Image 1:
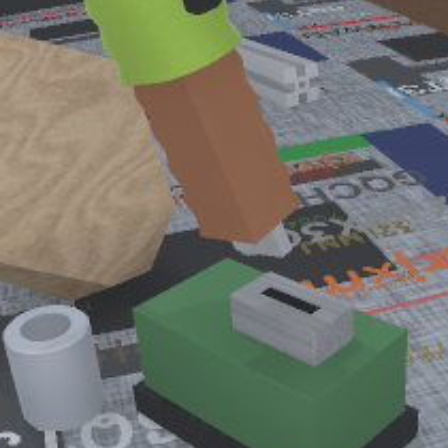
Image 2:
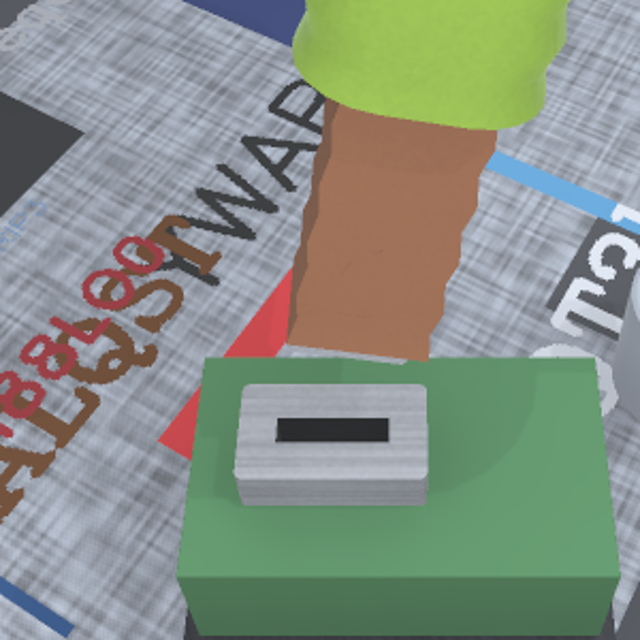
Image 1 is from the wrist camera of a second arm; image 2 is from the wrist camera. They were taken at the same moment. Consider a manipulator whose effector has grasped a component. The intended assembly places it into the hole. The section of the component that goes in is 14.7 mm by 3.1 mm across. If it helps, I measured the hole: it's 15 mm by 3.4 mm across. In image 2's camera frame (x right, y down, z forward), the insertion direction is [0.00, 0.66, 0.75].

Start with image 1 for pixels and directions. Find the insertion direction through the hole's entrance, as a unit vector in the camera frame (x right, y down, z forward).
[0.12, 0.91, 0.39]
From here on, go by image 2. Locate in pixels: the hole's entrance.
[332, 430]
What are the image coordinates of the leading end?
[348, 349]
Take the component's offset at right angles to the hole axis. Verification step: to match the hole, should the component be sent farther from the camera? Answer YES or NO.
NO
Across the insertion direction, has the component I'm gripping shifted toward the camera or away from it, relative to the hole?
It has shifted away from the camera.
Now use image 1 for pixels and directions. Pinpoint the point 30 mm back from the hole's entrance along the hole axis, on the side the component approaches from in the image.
[281, 174]
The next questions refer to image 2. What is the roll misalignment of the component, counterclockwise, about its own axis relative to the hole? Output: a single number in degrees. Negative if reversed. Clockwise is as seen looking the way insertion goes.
0
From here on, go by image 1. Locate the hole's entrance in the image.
[290, 300]
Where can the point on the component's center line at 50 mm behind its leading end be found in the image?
[167, 33]
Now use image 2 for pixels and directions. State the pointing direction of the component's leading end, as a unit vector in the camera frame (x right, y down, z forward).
[-0.20, 0.79, 0.59]
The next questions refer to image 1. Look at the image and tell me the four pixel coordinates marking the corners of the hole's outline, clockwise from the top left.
[260, 293], [270, 286], [321, 307], [311, 314]
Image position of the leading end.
[263, 250]
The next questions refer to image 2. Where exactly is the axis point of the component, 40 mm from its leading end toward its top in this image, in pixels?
[412, 97]
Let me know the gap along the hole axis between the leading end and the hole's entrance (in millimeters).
13.6 mm
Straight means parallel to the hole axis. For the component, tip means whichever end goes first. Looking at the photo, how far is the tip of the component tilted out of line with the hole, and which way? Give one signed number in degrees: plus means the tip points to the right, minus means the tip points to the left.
-13°
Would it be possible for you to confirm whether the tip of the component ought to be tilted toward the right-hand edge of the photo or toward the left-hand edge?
It ought to be tilted toward the right-hand edge.
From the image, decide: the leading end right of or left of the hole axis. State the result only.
right
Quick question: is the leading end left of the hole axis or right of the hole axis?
right
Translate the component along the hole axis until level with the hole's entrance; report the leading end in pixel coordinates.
[352, 400]
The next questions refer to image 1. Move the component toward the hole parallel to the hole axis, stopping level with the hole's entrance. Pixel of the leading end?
[268, 305]
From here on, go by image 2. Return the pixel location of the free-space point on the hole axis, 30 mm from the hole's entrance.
[319, 308]
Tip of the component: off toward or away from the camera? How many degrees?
Toward, 11°
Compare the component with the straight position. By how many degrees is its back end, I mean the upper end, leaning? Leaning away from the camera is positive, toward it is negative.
+11°
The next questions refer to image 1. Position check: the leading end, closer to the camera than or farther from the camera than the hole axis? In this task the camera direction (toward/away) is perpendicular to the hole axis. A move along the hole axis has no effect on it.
closer
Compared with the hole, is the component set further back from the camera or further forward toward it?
Further forward
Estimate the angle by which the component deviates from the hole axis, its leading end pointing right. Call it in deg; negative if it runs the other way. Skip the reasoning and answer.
17
